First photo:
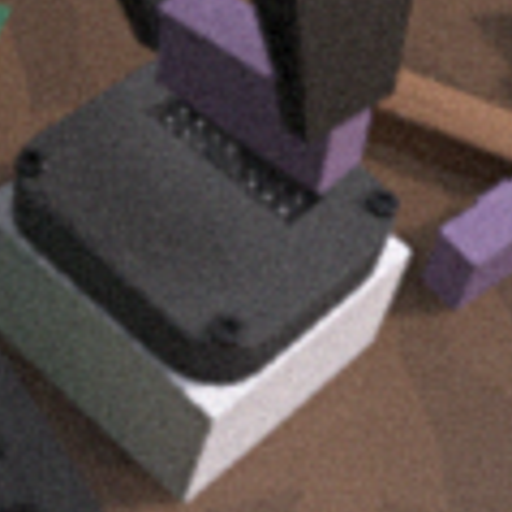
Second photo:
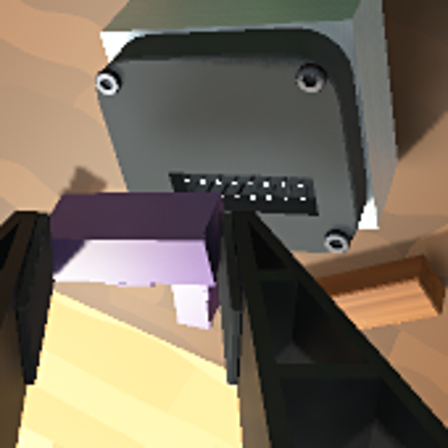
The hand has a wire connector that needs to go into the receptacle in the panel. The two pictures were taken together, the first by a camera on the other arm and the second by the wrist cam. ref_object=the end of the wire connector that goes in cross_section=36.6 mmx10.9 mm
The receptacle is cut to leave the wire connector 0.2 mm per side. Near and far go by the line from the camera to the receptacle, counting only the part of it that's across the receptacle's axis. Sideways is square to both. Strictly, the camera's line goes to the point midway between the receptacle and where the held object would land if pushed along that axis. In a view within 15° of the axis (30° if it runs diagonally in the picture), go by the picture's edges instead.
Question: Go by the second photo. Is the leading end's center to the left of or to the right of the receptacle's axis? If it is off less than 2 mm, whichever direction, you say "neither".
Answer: Left
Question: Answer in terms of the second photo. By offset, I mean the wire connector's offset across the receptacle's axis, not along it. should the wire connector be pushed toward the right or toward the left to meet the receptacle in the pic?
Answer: toward the right
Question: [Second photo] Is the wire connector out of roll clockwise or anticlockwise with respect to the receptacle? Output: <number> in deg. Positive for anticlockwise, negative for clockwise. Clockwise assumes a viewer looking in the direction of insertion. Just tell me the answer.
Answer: 0
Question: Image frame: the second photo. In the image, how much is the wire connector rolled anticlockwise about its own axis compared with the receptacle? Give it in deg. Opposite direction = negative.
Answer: 0
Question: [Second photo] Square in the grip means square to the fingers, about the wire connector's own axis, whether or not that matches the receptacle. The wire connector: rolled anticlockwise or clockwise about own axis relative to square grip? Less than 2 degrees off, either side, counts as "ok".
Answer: Anticlockwise
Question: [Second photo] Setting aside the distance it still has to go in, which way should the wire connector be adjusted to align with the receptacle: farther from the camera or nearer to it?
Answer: Farther
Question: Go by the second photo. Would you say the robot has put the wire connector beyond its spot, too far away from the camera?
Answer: No
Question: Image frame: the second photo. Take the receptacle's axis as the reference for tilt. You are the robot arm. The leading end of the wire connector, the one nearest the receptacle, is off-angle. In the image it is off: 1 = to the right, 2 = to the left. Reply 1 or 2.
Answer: 2
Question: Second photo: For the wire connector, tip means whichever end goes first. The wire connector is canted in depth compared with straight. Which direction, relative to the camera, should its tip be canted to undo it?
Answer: Toward the camera
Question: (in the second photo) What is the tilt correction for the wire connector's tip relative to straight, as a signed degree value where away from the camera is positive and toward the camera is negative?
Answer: -4°
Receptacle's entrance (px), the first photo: (234,153)
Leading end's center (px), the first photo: (255,122)
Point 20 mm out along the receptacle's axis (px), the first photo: (255,76)
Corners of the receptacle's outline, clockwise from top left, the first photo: (144,111), (183,85), (326,197), (288,227)
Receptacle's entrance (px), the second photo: (241,193)
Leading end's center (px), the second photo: (145,212)
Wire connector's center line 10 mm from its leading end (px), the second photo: (130,241)
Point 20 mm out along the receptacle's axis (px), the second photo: (214,247)
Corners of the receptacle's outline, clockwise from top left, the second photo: (168,172), (312,177), (318,215), (178,208)
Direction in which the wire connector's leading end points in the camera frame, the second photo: [0.29, -0.58, 0.76]
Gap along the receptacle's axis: 26 mm
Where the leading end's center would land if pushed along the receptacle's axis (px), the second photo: (188,143)
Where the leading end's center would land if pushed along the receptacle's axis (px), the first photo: (226,225)
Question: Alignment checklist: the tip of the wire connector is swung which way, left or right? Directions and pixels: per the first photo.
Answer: right
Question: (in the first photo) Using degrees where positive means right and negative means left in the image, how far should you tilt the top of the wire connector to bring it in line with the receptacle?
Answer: 5°
